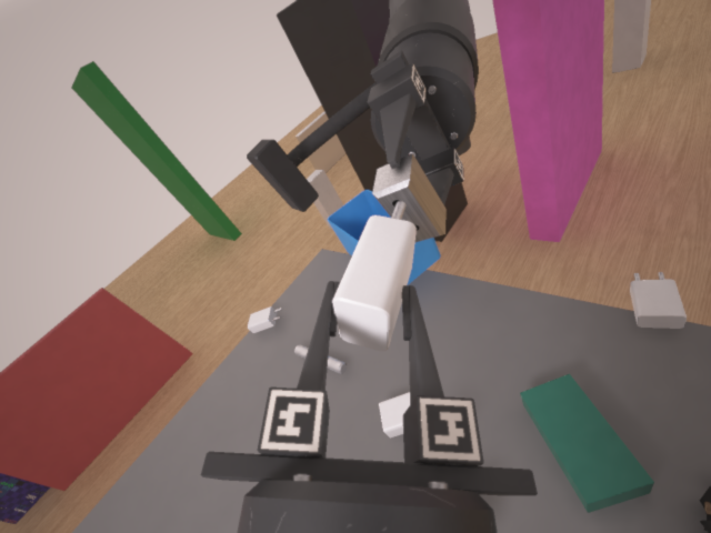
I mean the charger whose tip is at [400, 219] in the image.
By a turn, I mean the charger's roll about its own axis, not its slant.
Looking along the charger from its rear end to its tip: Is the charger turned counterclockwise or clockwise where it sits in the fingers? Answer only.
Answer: counterclockwise
